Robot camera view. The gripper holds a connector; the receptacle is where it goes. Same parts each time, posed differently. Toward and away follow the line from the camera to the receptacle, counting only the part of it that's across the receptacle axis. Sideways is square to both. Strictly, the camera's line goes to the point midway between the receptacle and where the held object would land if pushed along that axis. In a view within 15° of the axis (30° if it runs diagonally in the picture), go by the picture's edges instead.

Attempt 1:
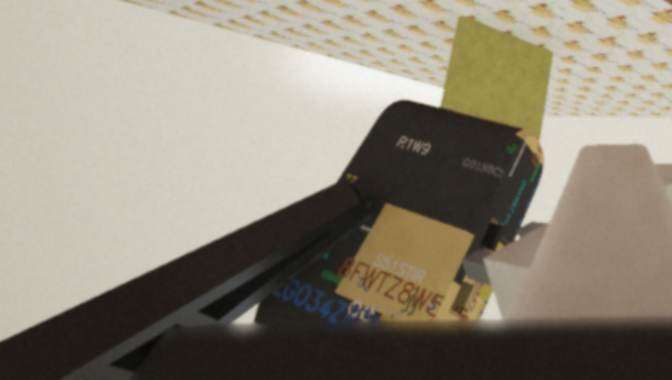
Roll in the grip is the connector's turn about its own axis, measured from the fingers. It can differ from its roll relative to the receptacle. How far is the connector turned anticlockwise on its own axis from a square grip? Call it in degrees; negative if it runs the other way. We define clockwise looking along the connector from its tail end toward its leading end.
-6
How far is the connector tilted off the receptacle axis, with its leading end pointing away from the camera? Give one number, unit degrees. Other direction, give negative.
+35
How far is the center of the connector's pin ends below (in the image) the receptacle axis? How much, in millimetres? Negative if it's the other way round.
-14.1
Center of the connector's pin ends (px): (526, 233)

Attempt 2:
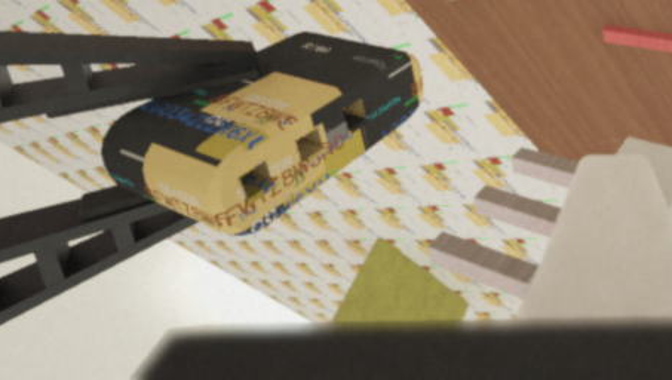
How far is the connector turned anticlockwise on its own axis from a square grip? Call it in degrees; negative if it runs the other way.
0
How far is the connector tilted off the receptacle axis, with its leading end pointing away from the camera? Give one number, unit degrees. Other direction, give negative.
0
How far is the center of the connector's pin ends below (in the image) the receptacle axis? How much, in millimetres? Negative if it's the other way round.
0.0
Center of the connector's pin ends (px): (480, 198)

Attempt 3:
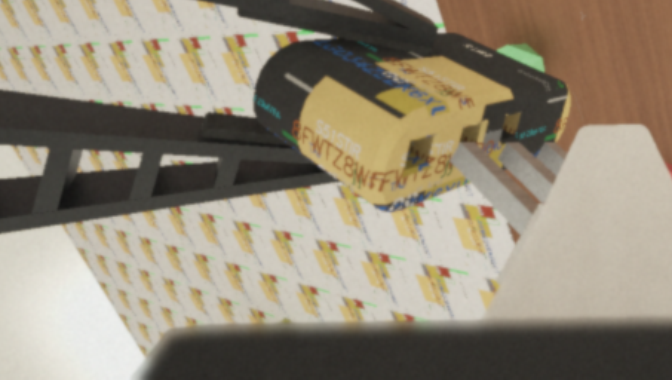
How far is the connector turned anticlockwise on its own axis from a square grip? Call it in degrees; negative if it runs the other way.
-33
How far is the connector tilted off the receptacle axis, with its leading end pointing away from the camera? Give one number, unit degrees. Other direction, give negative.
0
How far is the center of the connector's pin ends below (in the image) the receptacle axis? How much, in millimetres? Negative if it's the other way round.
-1.5
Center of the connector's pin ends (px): (508, 150)

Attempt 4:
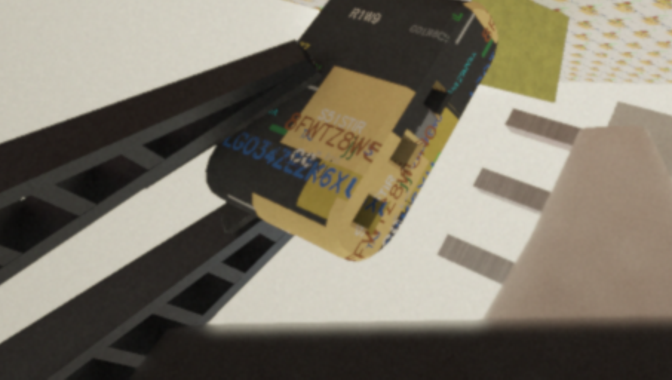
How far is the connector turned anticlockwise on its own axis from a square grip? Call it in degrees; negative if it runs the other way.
+32
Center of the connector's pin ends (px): (481, 179)

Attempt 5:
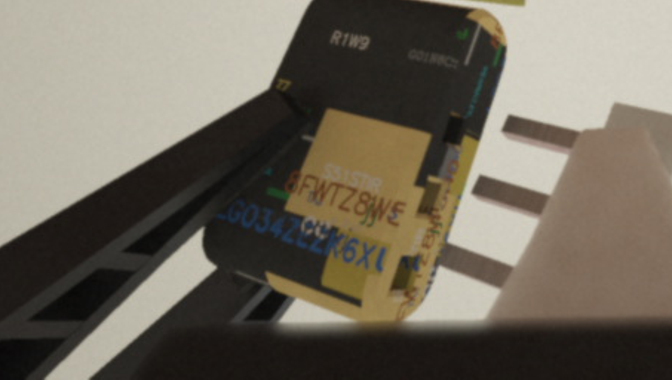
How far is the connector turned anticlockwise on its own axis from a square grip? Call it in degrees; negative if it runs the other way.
+30
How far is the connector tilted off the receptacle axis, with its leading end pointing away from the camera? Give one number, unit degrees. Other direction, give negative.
+4
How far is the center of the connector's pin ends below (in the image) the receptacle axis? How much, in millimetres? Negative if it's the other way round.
-3.9
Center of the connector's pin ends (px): (478, 187)

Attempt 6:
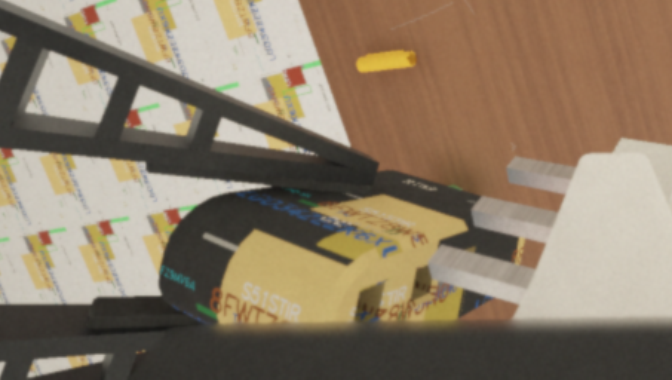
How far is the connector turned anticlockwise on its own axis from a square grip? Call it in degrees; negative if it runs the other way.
0
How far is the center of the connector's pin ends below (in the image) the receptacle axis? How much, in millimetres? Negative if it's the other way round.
-13.3
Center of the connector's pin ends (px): (478, 210)

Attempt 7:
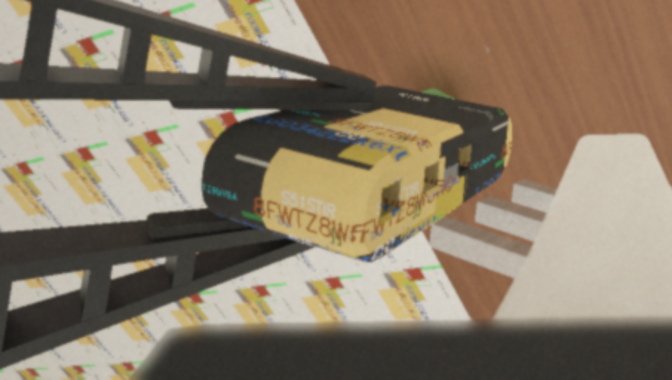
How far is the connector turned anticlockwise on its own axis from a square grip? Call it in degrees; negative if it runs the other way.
-23
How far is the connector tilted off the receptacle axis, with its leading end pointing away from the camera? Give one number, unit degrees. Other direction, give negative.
+5
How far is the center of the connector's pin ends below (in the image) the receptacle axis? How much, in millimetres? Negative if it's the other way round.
+3.1
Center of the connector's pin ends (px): (482, 208)

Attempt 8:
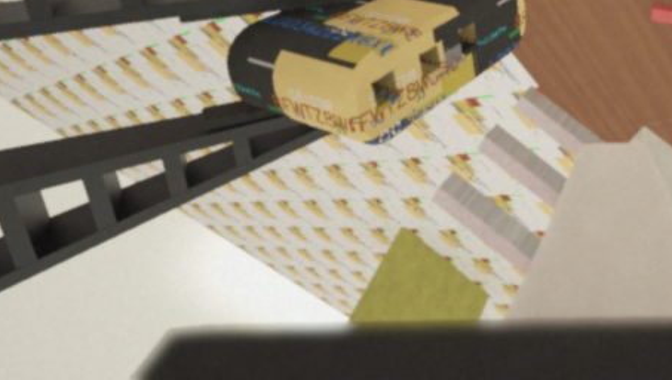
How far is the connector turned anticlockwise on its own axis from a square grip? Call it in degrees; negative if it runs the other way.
+2
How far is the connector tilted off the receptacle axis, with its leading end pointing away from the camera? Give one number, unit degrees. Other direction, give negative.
-27
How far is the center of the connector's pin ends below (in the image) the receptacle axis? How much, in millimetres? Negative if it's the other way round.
+10.1
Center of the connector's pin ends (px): (486, 136)
